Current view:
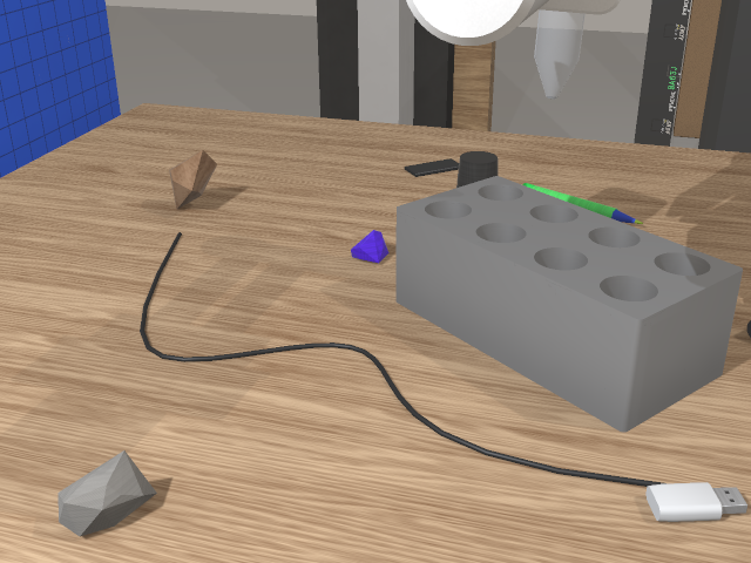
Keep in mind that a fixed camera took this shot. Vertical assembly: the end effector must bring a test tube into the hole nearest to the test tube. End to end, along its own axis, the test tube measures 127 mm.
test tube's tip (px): [551, 97]
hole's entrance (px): [554, 213]
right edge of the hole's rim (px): [578, 215]
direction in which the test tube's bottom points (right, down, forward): [-0.04, 0.90, 0.43]
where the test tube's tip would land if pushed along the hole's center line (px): [542, 204]
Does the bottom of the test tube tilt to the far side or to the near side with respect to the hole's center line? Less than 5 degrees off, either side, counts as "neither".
neither
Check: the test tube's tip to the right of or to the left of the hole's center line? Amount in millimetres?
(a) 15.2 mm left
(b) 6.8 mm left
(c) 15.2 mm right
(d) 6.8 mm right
b
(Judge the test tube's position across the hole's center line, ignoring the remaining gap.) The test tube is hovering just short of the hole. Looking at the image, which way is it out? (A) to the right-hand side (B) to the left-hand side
B
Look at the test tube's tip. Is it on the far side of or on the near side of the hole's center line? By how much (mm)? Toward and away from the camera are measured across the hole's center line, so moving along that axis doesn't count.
far side, 12.2 mm
